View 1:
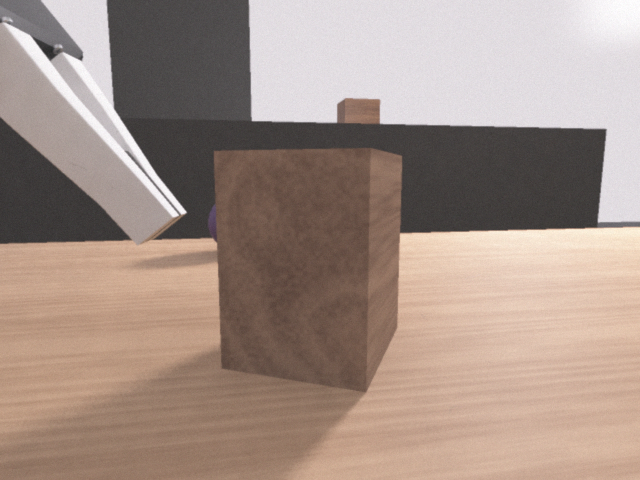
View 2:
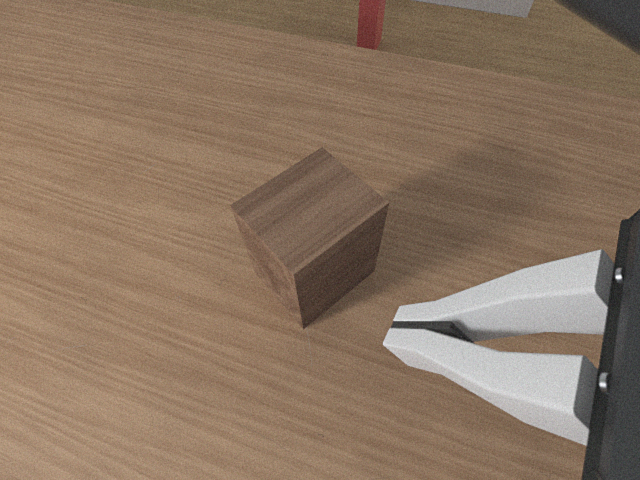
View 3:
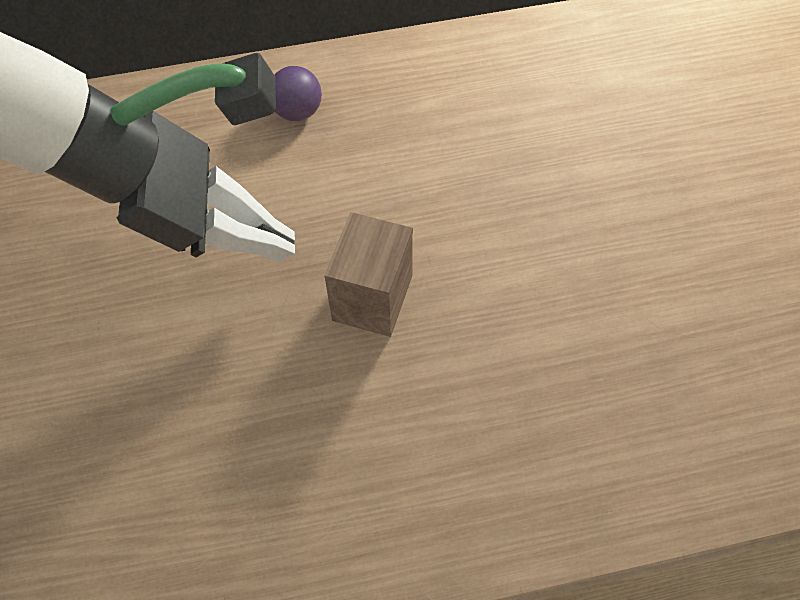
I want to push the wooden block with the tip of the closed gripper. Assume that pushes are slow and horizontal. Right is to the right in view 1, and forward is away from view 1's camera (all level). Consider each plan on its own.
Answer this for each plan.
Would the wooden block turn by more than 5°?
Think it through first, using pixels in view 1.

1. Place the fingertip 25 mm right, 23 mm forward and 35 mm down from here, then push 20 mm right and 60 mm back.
Center of mass: (319, 253)
Path: (234, 293) to (257, 338)
Looking along the push, its line passes 25 mm right of the center of mass.
Pushing on the right turns it counterclockwise.
Answer: Yes.

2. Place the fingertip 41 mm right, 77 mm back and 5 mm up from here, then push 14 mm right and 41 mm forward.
Center of mass: (319, 253)
Path: (215, 245) to (283, 226)
Looking along the push, its line passes 9 mm left of the center of mass.
Pushing on the left turns it clockwise.
Answer: Yes.

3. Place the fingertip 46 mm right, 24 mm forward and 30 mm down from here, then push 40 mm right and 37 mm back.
Center of mass: (319, 253)
Path: (276, 282) to (362, 304)
Looking along the push, its line passes 21 mm left of the center of mass.
Pushing on the left turns it clockwise.
Answer: Yes.
